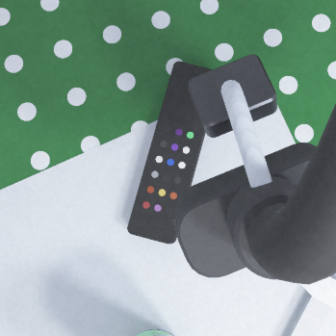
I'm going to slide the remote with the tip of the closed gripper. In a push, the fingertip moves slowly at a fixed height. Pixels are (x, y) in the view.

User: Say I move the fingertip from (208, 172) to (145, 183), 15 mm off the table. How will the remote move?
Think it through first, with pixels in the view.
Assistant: In the view, it goes mostly left.
The center of mass is at (174, 152).
The push's line passes below the center of mass.
Pushing left, below the center of mass, turns it clockwise.
Answer: It slides, and turns clockwise by about 25° (seen from above).
